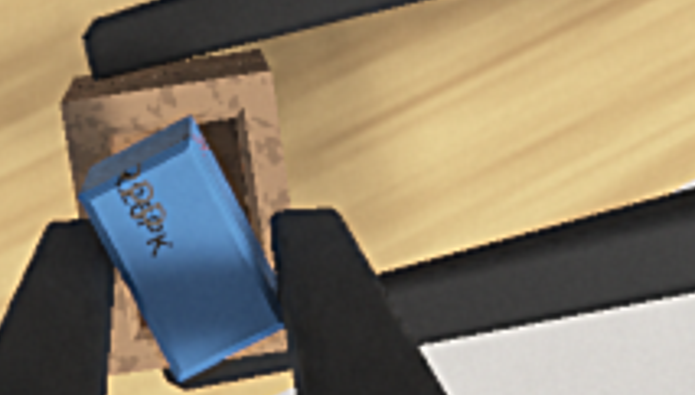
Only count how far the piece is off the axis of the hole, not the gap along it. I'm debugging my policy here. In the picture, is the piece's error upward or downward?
Upward

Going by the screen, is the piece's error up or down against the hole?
The error is up on the screen.

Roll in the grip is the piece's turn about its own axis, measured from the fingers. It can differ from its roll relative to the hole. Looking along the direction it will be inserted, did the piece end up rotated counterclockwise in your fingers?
Yes

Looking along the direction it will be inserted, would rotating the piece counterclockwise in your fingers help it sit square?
No

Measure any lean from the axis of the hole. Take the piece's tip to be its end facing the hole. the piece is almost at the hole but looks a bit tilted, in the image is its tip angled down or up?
its tip is angled down.

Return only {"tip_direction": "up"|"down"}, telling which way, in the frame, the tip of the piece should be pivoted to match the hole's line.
{"tip_direction": "up"}

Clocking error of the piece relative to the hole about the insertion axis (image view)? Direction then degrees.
CCW 19 deg

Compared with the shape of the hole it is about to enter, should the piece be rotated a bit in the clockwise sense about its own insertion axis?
Yes
